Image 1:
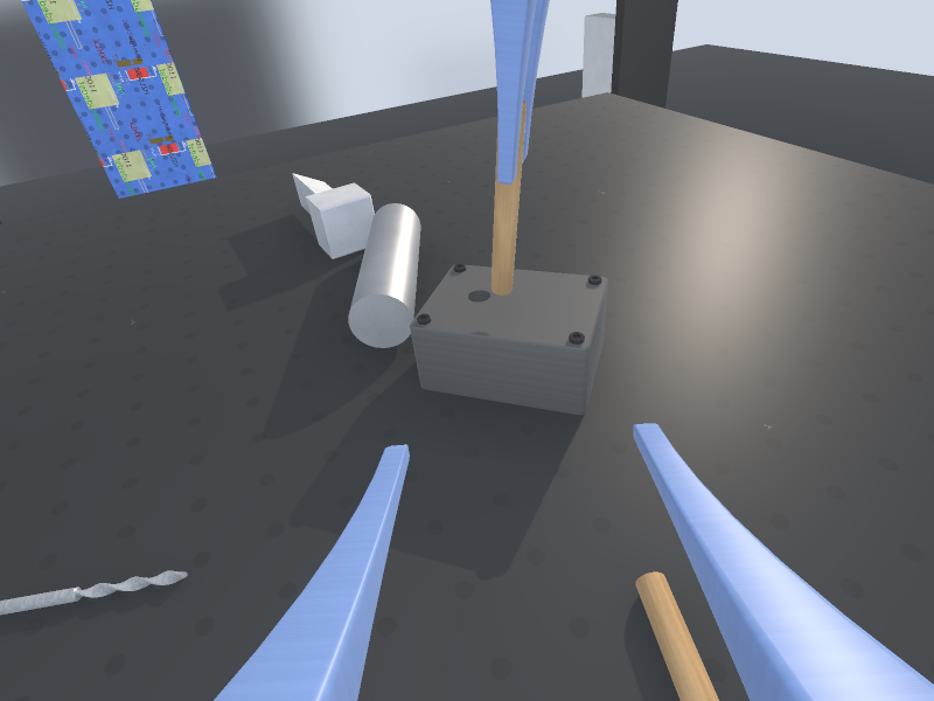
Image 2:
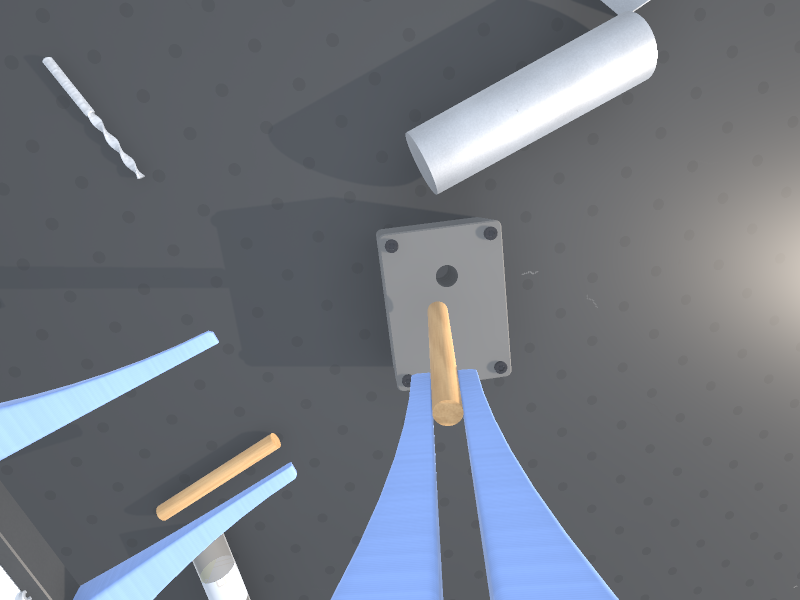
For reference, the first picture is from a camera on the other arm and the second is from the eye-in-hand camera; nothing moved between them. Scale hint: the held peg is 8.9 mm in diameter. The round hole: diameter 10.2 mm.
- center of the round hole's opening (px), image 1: (479, 296)
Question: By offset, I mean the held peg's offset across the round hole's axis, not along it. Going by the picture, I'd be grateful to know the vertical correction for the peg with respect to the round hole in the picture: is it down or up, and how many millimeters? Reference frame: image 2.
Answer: Up, 13.8 mm
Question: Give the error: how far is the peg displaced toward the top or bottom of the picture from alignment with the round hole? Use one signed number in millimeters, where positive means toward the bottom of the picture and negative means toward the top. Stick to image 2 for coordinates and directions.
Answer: +13.8 mm
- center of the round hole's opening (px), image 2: (446, 276)
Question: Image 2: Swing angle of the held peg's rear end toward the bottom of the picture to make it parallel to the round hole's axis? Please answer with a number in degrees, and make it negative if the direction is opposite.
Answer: -9
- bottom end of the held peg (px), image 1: (501, 288)
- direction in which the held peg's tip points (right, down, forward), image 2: [0.04, -0.36, 0.93]
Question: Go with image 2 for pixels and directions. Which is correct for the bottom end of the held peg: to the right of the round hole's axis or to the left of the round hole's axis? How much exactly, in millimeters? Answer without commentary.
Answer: left, 5.6 mm
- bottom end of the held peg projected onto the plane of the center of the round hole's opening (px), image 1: (502, 307)
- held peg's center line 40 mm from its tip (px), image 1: (506, 203)
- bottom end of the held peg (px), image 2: (437, 310)
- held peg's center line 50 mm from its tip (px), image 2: (443, 367)
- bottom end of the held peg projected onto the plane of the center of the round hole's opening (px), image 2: (434, 305)
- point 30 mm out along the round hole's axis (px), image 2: (460, 288)
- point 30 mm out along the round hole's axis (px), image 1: (473, 233)
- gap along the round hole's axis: 9.6 mm
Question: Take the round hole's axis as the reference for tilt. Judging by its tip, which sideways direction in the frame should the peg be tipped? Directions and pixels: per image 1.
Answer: Right
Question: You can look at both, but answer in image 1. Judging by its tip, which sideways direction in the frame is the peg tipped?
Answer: Left
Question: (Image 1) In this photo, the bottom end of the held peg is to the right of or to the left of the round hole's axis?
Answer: right
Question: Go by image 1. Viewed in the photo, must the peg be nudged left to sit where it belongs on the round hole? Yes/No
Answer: Yes
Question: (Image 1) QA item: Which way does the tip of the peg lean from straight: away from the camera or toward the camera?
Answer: The tip leans 10° away from the camera.
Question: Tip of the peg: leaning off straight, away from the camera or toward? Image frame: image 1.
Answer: Away
